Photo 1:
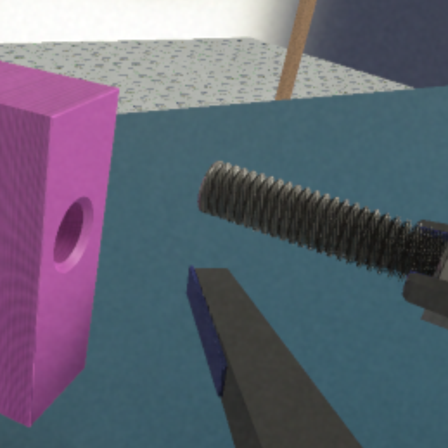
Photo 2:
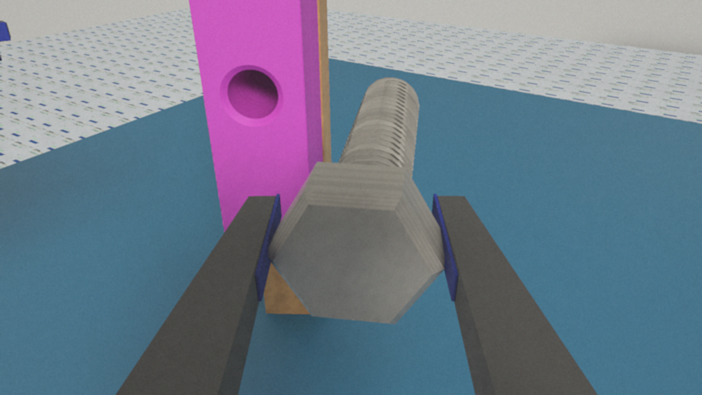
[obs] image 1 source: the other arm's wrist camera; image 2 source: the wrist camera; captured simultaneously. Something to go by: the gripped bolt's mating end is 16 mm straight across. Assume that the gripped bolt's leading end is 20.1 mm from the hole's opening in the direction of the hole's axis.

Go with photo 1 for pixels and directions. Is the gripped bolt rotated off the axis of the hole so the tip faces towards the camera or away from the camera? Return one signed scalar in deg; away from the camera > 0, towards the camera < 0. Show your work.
If it were straight, the gripped bolt would be seen about 76° from end-on
It's seen about 71° from end-on
Its back end leans 76 - 71 = 5° towards the camera, so its tip points away from the camera
Final answer: 5

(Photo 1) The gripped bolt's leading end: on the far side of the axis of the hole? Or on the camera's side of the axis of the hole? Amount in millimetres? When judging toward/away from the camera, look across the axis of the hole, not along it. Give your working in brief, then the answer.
Photo 1: tip at (209, 186), hole at (74, 235)
Photo 2: tip at (390, 104), hole at (251, 96)
Let g be the gap along the axis, d the offset away from photo 1's camera, and s the offset downward in photo 1
s ≈ -23.1 mm
In photo 1 it looks 32.5 mm out along the axis: 0.92 g + 0.4 d + 0.03 s = 32.5
In photo 2 it looks 32.6 mm across the axis (right is positive): 0.99 d + 0.16 s = 32.6
Solving: g = 20.1 mm, d = 36.7 mm
Final answer: 36.7 mm to the far side

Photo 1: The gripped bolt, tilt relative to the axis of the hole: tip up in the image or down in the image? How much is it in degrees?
3° up
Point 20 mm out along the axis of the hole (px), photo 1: (146, 259)
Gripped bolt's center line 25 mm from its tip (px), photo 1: (293, 214)
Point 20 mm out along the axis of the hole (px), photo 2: (237, 119)
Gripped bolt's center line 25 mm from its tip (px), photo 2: (382, 140)
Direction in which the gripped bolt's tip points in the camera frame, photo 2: [0.14, -0.51, 0.85]
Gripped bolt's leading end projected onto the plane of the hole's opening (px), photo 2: (389, 82)
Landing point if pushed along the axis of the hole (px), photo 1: (146, 168)
